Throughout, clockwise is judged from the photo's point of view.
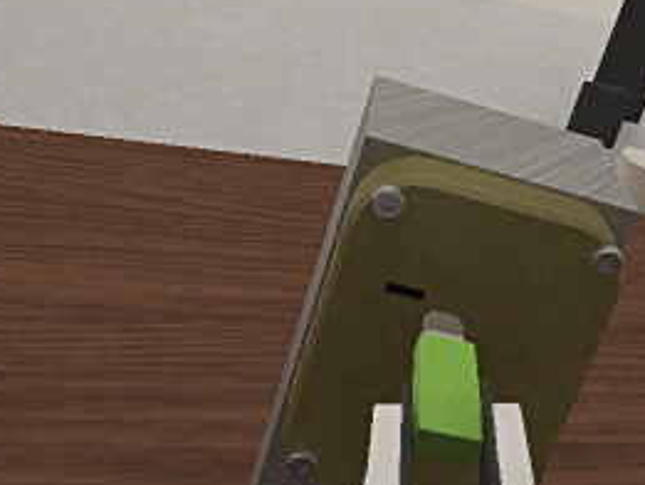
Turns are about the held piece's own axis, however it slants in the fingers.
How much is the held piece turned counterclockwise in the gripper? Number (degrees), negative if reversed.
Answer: -15
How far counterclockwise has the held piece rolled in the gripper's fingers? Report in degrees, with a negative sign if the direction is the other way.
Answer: -15
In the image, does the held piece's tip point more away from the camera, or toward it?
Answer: away
